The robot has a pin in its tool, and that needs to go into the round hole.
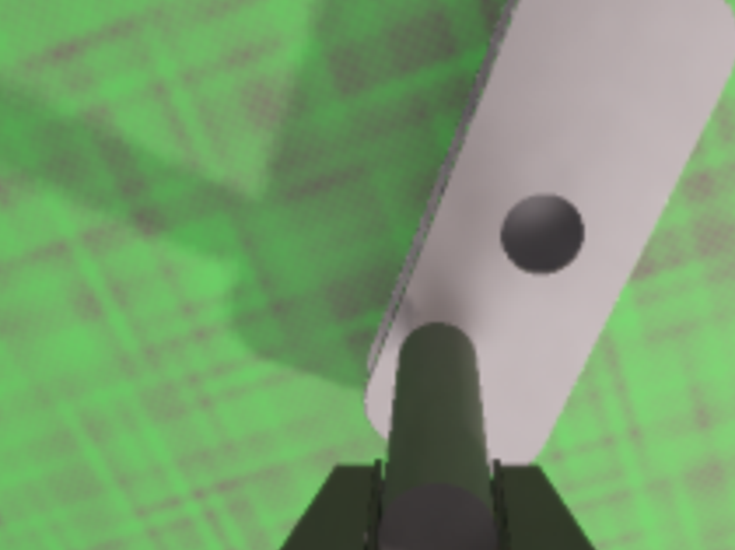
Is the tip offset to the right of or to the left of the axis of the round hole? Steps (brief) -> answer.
Tip at [437, 360], round hole at [542, 235]
Gap along the axis ≈ 6.7 mm
Pushed straight in, it lands at [437, 344]
Its miss has a component of 116.1 px left
Scale that way ≈ 6.0 px/mm
Offset = 116.1 / 6.0 = 19.3 mm
Final answer: Left
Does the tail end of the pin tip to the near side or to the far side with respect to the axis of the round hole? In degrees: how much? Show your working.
Tip at [437, 360]
50 mm back along its center line: [437, 493]
If it were straight, that would be at [435, 531]
The difference has a component of 36.1 px to the near side
At about 6.92 px/mm, that's 36.1 / 6.92 = 5.2 mm
Its tail end leans asin(5.2 / 50) = 6° that way, so its tip points to the far side
Final answer: Near side, 6 degrees
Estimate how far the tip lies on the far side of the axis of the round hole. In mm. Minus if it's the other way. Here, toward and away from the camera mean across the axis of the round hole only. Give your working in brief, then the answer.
Tip at [437, 360], round hole at [542, 235]
Gap along the axis ≈ 6.7 mm
Pushed straight in, it lands at [437, 344]
Its miss has a component of 96.0 px to the far side
Scale that way ≈ 5.64 px/mm
Offset = 96.0 / 5.64 = 17.0 mm
Final answer: 17.0
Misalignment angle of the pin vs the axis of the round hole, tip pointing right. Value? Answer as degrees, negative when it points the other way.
-1
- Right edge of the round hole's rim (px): [584, 230]
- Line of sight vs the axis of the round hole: 19 degrees
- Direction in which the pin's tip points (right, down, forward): [0.00, -0.39, 0.92]
